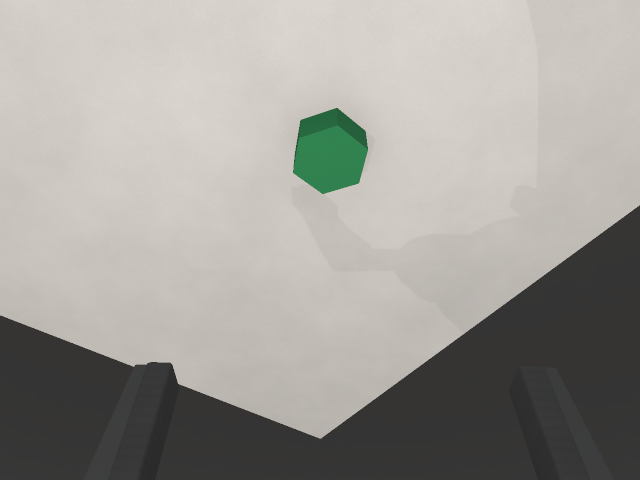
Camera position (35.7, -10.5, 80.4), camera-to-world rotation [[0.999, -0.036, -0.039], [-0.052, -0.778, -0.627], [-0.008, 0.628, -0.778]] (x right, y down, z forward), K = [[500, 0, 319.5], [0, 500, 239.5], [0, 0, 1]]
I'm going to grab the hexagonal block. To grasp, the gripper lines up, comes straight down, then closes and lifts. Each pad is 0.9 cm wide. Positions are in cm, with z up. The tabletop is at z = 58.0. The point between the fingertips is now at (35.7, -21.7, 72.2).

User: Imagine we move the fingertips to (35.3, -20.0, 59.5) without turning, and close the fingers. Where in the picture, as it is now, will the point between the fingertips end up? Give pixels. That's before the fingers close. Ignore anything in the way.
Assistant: (325, 112)

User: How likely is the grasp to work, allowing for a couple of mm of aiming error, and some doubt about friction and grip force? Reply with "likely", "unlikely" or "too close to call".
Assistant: unlikely

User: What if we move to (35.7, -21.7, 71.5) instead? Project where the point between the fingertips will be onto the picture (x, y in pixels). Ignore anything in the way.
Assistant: (343, 356)

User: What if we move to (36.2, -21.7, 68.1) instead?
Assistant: (354, 272)

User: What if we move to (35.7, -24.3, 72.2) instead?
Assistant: (346, 429)
